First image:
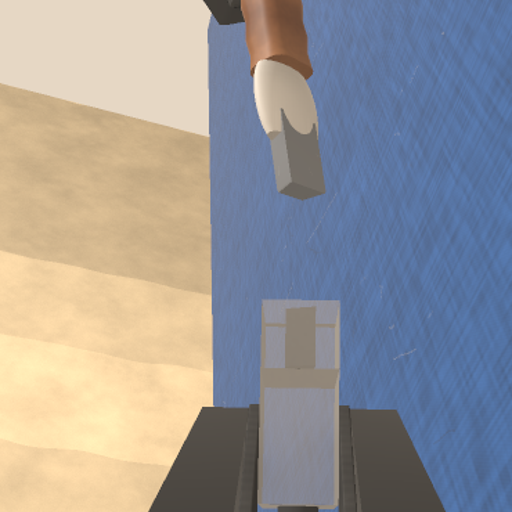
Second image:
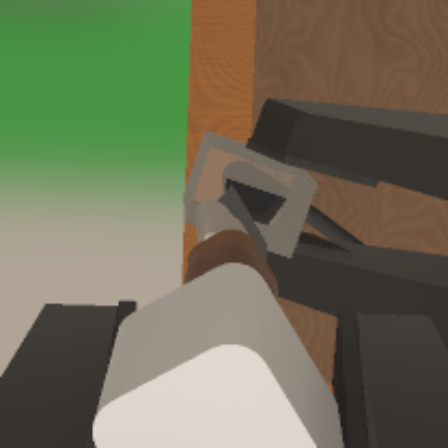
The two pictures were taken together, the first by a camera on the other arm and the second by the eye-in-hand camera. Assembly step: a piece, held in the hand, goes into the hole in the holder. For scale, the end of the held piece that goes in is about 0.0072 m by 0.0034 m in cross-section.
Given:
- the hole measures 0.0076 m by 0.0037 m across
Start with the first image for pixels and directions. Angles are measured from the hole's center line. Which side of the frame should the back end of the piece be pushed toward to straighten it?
Right

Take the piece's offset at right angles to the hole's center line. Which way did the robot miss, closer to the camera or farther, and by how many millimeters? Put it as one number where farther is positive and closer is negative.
+2.7 mm

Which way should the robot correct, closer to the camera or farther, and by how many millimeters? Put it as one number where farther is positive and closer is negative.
-2.7 mm

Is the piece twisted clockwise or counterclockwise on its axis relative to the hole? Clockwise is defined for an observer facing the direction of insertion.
Clockwise
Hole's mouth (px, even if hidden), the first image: (300, 314)
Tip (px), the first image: (299, 192)
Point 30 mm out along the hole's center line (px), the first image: (303, 94)
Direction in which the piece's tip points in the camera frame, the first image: [0.14, 0.97, -0.19]
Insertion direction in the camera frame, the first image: [-0.02, 0.98, -0.18]
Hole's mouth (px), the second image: (251, 203)
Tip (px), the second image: (235, 221)
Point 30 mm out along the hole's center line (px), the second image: (270, 246)
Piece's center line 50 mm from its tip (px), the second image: (225, 433)
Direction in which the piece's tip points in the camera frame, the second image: [0.02, -0.33, 0.94]
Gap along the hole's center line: 17.5 mm
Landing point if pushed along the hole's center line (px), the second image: (228, 198)
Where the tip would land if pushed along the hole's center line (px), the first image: (297, 319)
